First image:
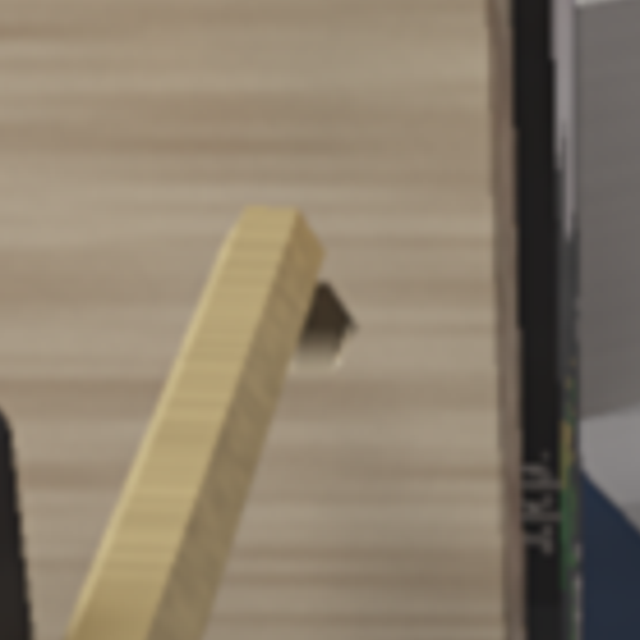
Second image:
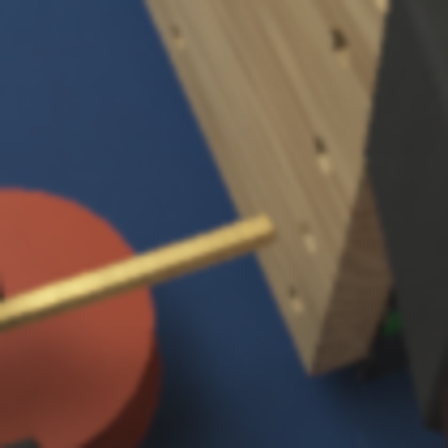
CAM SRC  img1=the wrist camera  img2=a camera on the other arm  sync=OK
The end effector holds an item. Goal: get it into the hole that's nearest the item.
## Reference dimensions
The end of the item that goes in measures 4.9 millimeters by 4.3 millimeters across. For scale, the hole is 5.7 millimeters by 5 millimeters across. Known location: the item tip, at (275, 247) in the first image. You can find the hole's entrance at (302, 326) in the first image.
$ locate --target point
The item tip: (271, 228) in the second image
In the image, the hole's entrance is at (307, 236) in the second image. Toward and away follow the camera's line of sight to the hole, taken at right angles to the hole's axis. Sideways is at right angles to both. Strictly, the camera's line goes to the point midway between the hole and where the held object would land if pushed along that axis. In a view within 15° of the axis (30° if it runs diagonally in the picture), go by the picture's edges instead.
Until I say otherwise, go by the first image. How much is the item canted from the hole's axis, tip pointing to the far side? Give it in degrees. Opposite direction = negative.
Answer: -2
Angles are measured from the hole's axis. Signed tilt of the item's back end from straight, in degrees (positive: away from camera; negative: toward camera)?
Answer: +2°
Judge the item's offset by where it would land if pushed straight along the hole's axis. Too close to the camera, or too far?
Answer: Too close.
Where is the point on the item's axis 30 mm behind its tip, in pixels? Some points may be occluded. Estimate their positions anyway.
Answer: (171, 533)
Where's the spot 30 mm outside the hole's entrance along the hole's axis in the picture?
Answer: (212, 582)
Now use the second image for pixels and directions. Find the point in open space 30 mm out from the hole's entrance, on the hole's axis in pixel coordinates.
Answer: (125, 295)
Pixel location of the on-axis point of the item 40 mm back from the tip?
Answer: (16, 312)
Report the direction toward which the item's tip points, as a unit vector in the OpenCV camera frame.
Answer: [0.95, -0.30, 0.13]
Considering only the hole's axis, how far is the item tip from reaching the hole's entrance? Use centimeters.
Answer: 0.6 cm
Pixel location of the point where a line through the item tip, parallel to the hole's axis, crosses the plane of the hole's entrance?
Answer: (310, 215)
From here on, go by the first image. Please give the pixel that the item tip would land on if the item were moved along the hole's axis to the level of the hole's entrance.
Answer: (292, 204)
